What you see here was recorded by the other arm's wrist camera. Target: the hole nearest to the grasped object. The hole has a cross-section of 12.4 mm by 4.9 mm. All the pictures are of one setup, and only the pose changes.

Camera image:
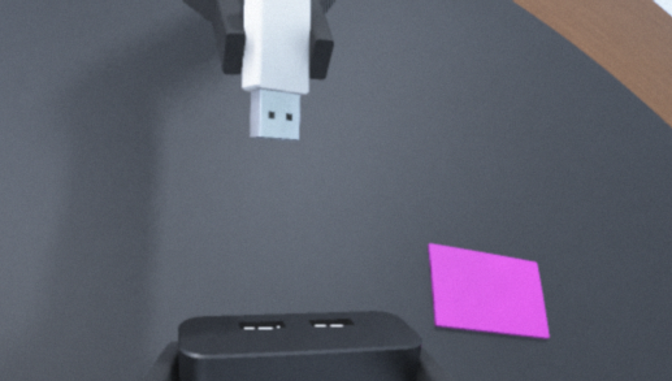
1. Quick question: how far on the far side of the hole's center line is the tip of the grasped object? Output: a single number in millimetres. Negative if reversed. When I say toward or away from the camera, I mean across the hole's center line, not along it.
0.2

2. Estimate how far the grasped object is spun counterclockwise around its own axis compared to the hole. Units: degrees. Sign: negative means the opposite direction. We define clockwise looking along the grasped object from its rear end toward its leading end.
25

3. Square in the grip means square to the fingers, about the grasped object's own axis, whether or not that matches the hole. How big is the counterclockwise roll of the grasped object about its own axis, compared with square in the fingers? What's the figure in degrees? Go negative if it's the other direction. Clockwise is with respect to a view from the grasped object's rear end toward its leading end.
25

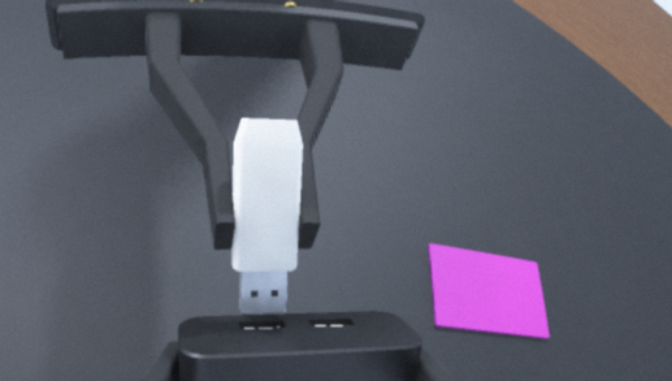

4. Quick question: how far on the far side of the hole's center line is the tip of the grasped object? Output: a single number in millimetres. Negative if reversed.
0.0

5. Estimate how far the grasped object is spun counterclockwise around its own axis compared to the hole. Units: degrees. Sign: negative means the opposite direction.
0

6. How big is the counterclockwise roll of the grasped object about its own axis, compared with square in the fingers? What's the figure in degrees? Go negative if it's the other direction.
0

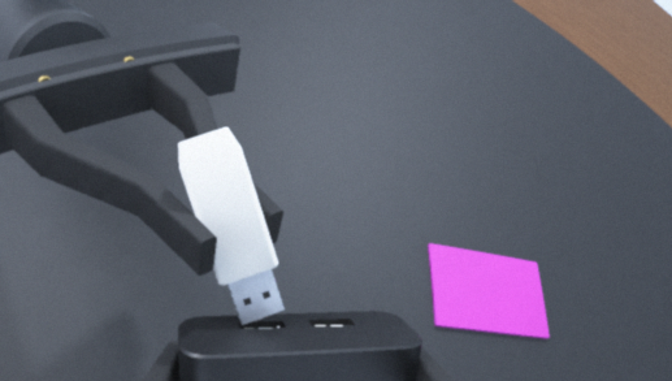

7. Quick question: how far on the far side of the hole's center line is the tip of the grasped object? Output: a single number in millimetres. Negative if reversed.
-0.1

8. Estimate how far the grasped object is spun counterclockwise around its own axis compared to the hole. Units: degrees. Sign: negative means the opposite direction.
0

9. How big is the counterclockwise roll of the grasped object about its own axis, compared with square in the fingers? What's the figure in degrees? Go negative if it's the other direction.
-28

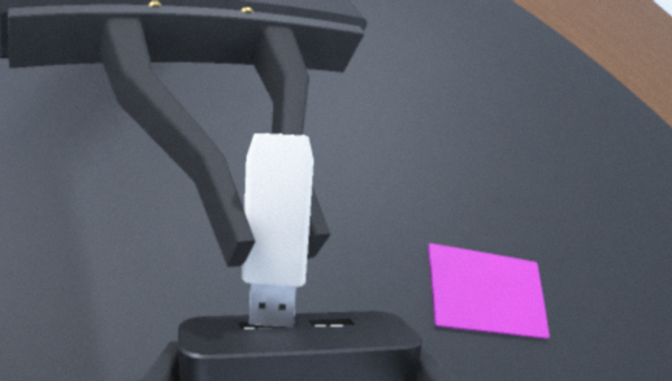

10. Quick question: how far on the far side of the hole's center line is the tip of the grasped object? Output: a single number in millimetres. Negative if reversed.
0.7

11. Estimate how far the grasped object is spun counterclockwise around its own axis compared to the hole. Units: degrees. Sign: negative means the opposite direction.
-15

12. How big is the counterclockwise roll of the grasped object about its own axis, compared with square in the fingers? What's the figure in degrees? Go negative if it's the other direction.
-31

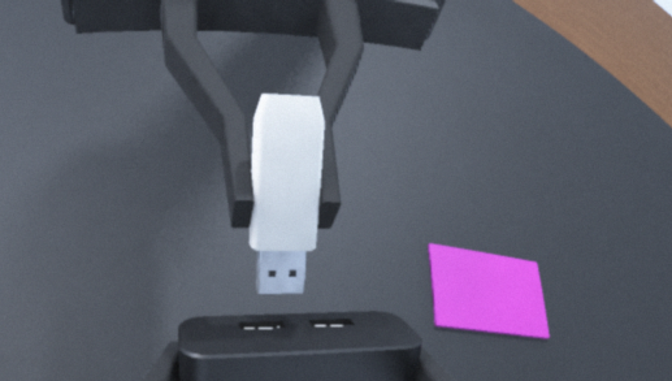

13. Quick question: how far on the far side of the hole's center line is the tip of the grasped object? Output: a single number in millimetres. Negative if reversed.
-1.1

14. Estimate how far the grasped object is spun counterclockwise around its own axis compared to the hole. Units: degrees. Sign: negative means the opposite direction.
-1

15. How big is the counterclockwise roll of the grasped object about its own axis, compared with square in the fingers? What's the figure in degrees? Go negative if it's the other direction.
0

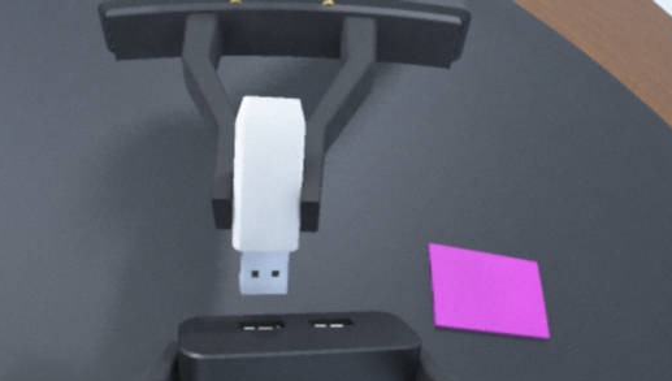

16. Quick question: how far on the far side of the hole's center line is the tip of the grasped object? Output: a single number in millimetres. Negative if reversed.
0.0

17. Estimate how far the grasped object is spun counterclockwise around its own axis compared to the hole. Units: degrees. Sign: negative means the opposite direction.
0

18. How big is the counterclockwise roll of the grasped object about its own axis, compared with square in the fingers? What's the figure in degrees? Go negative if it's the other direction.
13

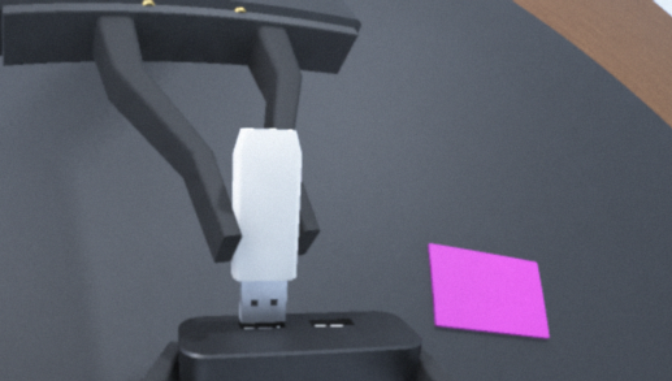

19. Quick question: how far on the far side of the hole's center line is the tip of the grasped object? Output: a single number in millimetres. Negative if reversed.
0.0

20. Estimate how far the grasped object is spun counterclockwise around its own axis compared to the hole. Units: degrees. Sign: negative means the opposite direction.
0

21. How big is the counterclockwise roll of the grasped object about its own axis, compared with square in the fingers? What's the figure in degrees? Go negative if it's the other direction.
-16

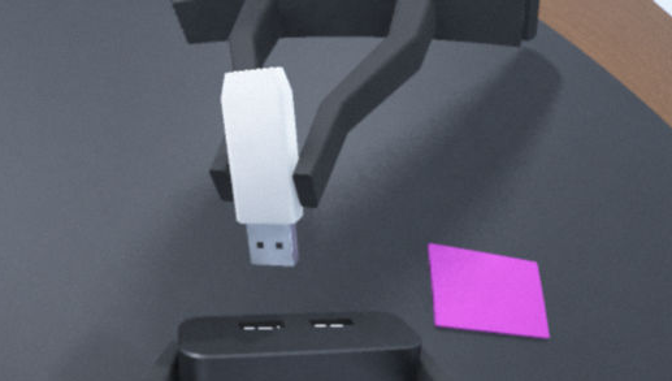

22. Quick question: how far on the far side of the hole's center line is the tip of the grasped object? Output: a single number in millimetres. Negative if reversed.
2.8

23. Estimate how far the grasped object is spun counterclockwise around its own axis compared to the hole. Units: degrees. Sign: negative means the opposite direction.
-31

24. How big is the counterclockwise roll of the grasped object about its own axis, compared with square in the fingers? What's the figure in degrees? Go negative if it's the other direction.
0
